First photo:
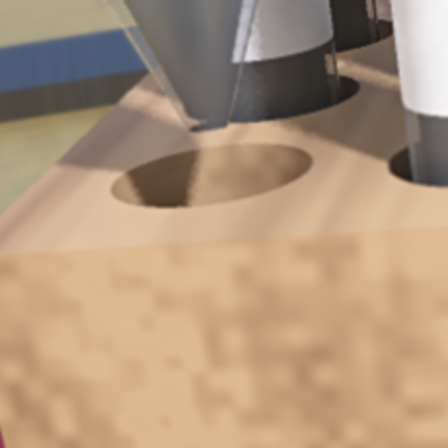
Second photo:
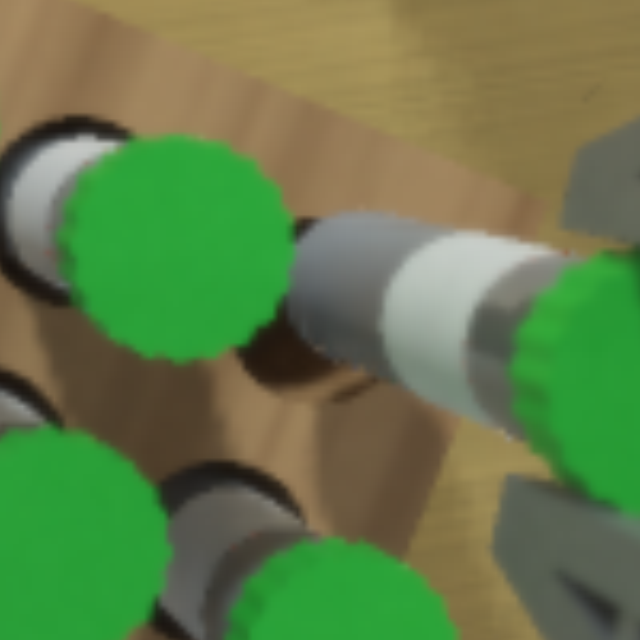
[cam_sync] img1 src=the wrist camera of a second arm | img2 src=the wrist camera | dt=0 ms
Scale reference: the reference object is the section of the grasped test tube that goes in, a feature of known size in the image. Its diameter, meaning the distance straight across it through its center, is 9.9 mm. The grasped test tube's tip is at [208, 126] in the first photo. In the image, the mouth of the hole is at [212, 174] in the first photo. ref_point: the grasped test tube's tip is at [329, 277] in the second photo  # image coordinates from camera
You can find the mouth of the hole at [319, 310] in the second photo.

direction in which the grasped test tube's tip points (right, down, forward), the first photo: [0.11, 0.87, 0.49]
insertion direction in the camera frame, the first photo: [0.11, 0.87, 0.49]
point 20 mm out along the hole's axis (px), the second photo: [384, 334]
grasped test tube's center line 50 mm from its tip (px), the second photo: [523, 339]
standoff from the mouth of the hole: 3.6 mm
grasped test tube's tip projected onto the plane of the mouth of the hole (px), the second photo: [318, 273]
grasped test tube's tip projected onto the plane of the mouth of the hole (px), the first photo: [219, 184]

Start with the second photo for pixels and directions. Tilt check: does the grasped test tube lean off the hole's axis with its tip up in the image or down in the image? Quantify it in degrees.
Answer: 0°

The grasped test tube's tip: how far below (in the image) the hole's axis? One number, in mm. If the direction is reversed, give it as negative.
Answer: -2.5

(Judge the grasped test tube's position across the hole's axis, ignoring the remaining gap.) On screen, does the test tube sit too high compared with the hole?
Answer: Yes
